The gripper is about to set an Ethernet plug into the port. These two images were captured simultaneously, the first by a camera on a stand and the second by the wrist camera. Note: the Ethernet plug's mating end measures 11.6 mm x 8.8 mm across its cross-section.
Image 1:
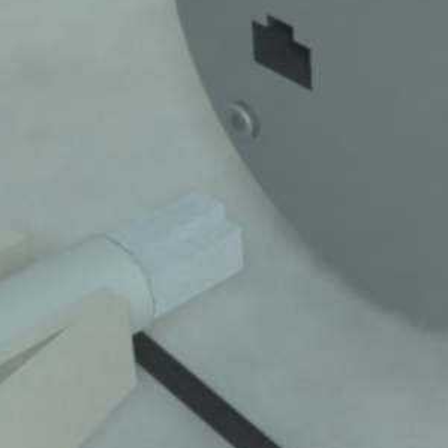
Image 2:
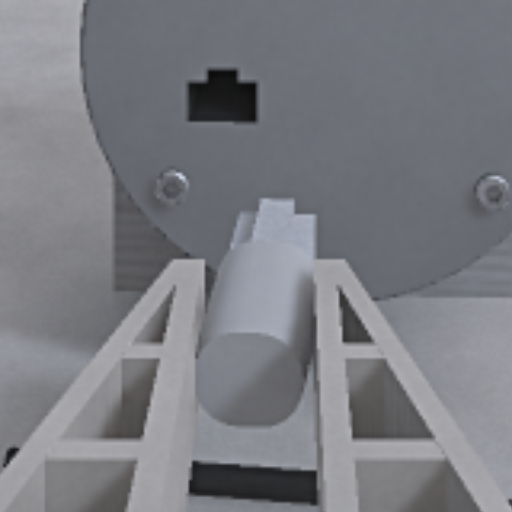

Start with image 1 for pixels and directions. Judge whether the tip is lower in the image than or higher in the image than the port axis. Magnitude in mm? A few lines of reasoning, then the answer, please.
Tip at [215, 228], port at [281, 55]
Gap along the axis ≈ 22.8 mm
Pushed straight in, it lands at [337, 158]
Its miss has a component of 116.8 px toward the bottom of the picture
Scale that way ≈ 7.07 px/mm
Offset = 116.8 / 7.07 = 16.5 mm
Answer: Lower, 16.5 mm

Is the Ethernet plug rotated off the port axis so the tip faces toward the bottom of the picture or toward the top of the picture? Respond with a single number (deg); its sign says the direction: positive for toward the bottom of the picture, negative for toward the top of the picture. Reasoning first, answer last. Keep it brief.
Tip at [215, 228]
10 mm back along its center line: [154, 261]
If it were straight, that would be at [157, 263]
The difference has a component of 2.3 px toward the top of the picture
At about 7.73 px/mm, that's 2.3 / 7.73 = 0.3 mm
Its tail end leans asin(0.3 / 10) = 2° that way, so its tip points toward the bottom of the picture
Answer: 2
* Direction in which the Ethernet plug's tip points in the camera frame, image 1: [0.69, -0.39, 0.61]
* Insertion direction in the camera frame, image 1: [0.65, -0.40, 0.64]
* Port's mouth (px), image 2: [221, 101]
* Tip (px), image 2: [278, 234]
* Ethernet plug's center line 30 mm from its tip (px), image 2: [256, 338]
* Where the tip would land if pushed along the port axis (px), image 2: [283, 176]

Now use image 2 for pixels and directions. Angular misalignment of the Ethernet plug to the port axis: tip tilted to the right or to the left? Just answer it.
Right

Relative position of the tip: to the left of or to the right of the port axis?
Right

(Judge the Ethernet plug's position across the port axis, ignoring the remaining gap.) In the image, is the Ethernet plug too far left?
No
